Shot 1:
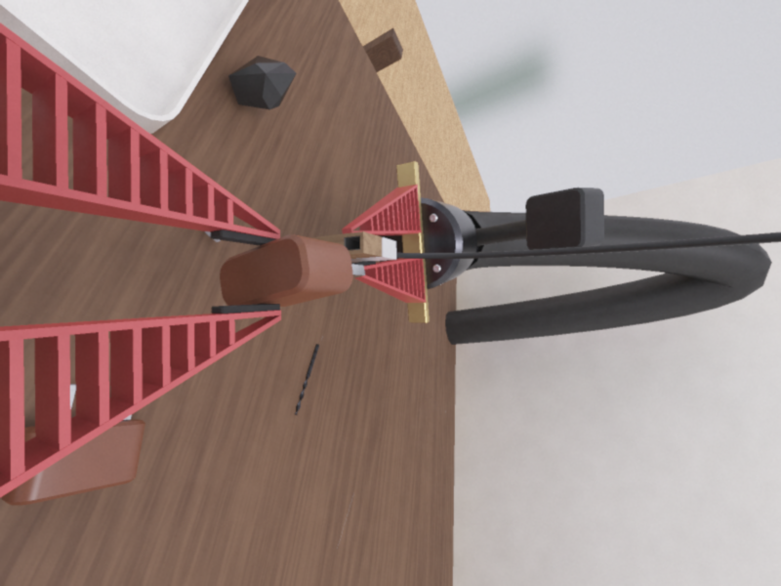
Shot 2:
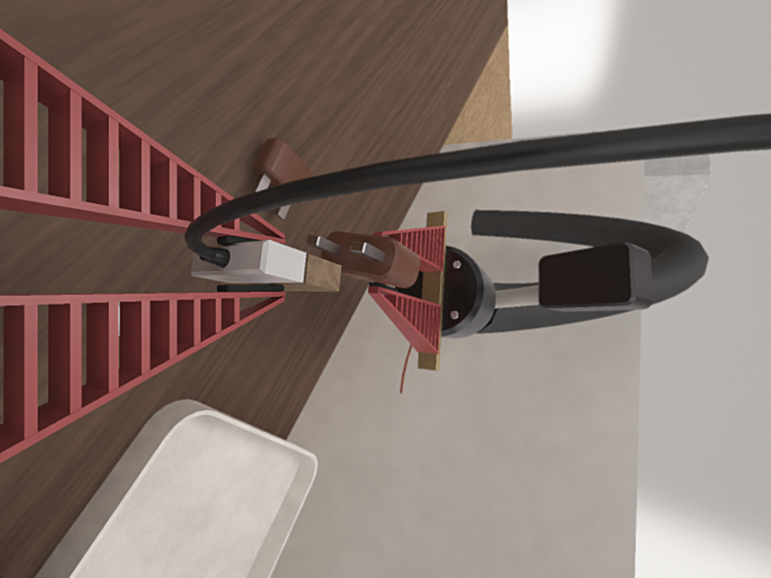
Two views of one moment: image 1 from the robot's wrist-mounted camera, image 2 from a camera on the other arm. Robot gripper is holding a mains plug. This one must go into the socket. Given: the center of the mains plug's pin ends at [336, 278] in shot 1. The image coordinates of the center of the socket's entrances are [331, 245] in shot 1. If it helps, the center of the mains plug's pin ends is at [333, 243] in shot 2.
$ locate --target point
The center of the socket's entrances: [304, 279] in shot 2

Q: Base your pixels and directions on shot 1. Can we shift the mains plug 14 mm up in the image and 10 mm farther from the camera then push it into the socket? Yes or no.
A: No. Twist the mains plug 10.3 degrees clockwise, as seen from its back end. Then make that move, and guide it straight in.
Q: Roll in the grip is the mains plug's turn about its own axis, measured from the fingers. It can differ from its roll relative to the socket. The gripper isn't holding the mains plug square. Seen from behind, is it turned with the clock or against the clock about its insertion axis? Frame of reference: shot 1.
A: It's turned against the clock.
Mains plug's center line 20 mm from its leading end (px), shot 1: [303, 276]
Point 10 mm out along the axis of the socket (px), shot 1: [316, 242]
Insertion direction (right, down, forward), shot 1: [0.47, 0.00, 0.88]
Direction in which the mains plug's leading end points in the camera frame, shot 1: [0.49, 0.00, 0.87]
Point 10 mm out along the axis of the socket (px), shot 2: [321, 283]
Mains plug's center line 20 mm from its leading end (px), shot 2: [361, 255]
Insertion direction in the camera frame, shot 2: [-0.50, -0.16, -0.85]
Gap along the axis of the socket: 6 mm
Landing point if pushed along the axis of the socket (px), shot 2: [323, 238]
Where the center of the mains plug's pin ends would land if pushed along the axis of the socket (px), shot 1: [345, 278]
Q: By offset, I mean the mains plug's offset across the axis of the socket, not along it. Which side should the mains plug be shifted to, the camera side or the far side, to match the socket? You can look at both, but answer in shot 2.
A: The far side, 3 mm.
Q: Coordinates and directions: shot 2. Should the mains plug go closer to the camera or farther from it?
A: Farther
